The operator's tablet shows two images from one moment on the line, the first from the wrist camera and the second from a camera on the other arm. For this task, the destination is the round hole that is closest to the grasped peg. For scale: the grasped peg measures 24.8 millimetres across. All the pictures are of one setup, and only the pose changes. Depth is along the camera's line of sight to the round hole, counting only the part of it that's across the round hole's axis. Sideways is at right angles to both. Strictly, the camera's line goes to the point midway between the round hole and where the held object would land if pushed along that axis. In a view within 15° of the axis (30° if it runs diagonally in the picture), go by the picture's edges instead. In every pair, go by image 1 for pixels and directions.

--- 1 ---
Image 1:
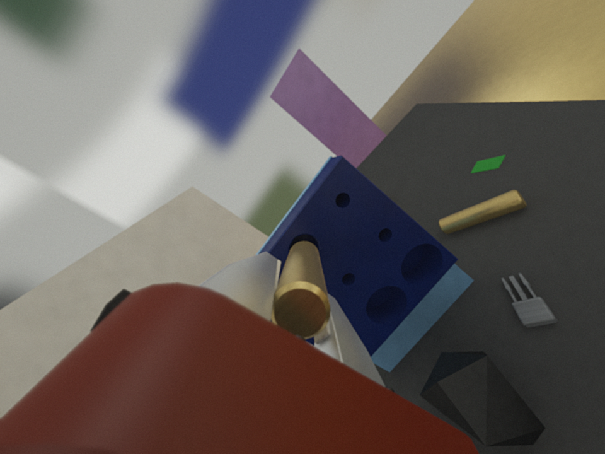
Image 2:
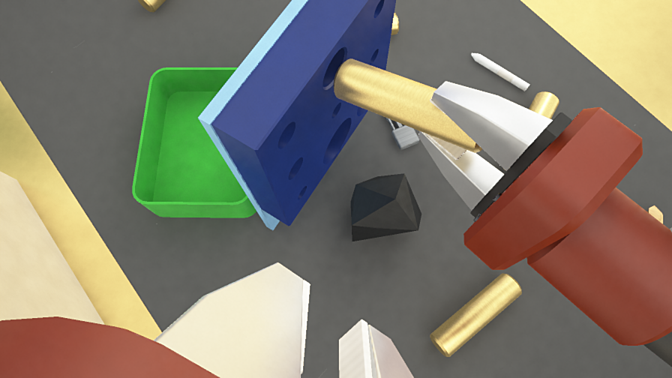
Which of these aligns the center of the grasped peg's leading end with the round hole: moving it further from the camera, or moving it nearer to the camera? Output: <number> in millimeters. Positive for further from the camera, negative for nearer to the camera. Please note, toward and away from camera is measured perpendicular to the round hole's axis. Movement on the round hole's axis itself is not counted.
-2

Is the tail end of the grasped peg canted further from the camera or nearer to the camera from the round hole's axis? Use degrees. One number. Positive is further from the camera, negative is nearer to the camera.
-11
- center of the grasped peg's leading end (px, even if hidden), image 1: (304, 255)
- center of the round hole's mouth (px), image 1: (304, 249)
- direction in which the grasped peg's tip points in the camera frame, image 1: [0.03, -0.11, 0.99]

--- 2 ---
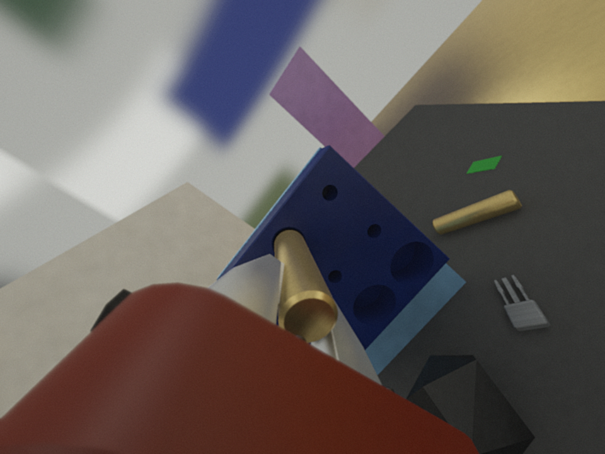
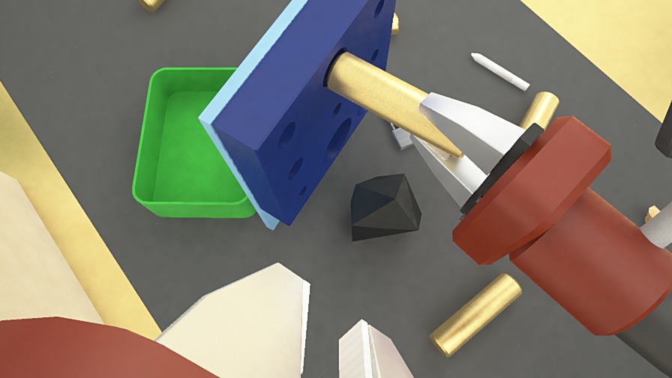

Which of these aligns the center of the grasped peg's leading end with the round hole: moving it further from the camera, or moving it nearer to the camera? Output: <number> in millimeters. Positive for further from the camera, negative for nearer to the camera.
0

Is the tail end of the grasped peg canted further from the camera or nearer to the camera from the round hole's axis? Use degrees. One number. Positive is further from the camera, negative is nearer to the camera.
0
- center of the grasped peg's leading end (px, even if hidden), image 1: (289, 243)
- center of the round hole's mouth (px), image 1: (288, 243)
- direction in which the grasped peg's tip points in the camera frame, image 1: [-0.15, -0.25, 0.96]

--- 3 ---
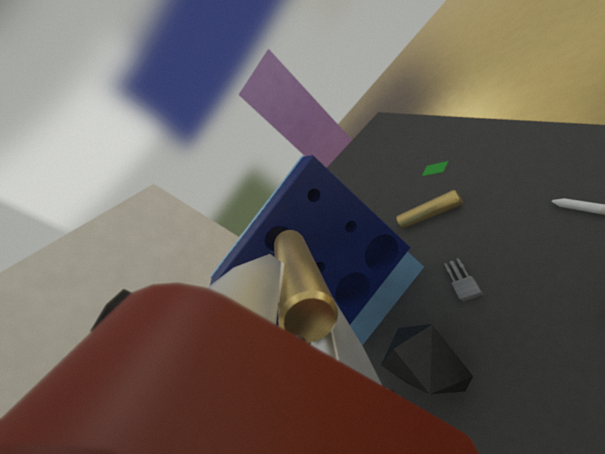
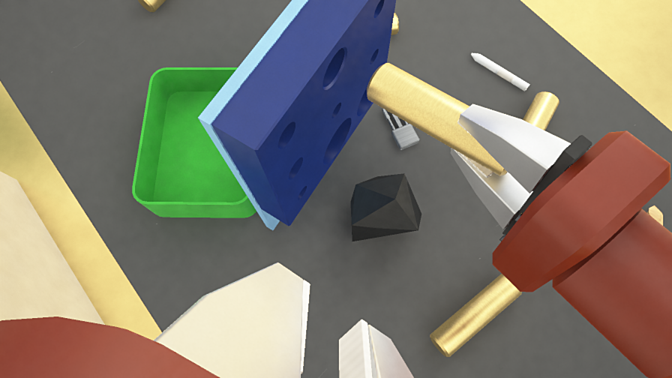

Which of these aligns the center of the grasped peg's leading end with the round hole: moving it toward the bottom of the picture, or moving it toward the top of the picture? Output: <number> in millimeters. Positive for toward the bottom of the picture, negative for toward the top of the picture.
5
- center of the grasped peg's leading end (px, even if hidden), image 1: (289, 243)
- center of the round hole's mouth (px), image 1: (279, 240)
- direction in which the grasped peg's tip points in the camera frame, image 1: [-0.15, -0.25, 0.96]

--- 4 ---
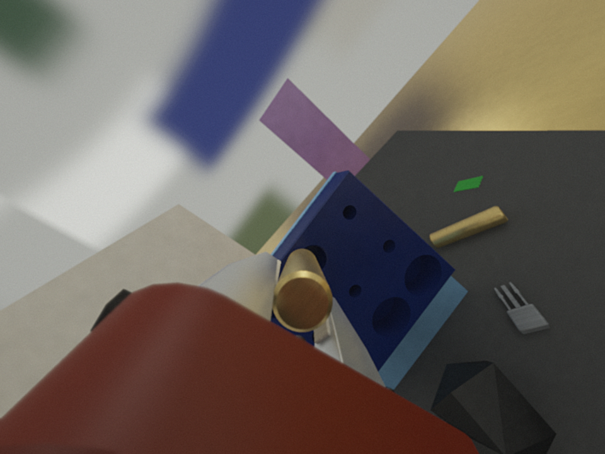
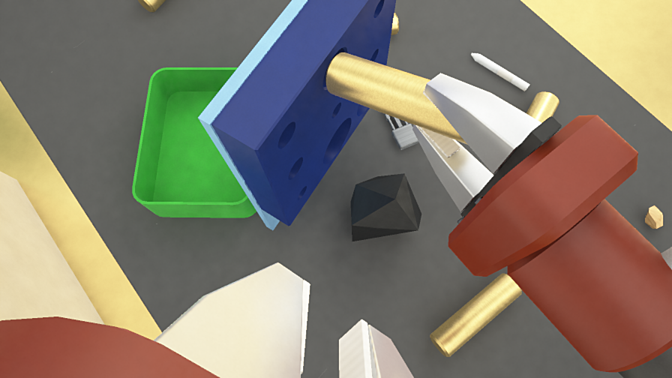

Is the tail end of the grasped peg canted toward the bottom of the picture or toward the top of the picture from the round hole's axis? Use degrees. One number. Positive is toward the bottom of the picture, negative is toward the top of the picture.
-10
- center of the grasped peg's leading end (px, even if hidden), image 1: (301, 263)
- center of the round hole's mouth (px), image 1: (313, 260)
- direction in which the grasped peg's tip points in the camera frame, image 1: [0.00, 0.01, 1.00]
